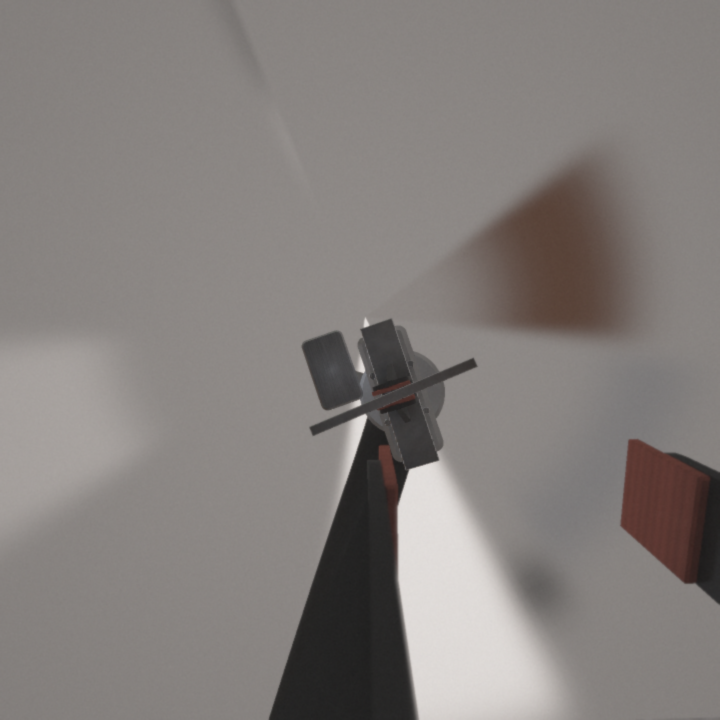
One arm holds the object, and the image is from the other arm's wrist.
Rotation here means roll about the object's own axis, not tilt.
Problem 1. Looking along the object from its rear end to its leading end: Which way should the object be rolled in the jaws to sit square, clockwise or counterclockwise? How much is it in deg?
5° counterclockwise

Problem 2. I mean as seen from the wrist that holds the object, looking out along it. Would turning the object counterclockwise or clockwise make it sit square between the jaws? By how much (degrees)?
5° counterclockwise
